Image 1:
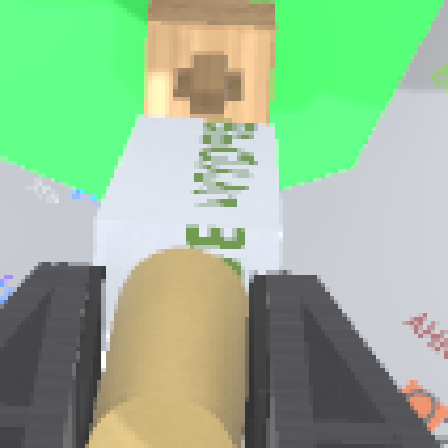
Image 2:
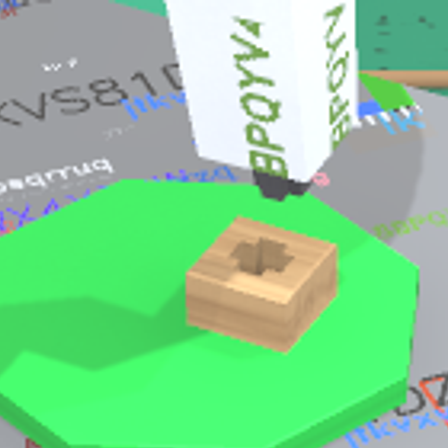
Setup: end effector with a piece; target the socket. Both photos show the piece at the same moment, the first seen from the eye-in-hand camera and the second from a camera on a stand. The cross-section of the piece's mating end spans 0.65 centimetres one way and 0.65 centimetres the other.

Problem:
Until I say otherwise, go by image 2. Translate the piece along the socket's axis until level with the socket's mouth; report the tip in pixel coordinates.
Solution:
(286, 264)

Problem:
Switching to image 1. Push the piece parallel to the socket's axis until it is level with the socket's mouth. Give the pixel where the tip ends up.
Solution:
(208, 113)

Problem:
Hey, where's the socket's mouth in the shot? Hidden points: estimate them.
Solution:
(208, 85)

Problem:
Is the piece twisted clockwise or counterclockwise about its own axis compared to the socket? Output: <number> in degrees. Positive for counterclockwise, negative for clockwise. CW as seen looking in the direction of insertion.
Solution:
0

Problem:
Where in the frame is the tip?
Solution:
(207, 161)

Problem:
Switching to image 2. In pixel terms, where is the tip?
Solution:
(283, 185)

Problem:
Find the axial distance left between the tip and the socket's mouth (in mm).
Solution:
12 mm

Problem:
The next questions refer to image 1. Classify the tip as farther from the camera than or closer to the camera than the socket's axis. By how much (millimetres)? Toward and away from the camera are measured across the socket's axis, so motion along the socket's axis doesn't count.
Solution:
Farther, 3 mm

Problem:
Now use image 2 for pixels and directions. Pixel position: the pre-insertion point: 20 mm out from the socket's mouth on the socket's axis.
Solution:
(256, 119)

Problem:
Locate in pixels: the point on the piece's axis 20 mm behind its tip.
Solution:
(267, 47)

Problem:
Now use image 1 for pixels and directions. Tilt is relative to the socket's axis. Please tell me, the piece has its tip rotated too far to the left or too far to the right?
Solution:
Too far to the right.

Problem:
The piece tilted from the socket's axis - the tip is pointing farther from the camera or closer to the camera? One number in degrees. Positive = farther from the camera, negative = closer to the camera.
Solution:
3

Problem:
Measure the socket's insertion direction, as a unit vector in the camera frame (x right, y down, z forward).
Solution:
[0.04, -0.35, 0.94]

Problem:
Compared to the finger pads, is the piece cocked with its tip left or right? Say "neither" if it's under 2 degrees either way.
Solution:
Right

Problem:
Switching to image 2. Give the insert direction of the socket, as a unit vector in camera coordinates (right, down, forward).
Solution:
[-0.05, 0.74, 0.67]

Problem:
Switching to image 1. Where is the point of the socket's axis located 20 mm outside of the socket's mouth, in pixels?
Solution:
(207, 167)

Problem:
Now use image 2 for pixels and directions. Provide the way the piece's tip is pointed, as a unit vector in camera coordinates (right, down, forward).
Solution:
[0.01, 0.73, 0.69]

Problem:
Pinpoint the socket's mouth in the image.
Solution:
(261, 257)
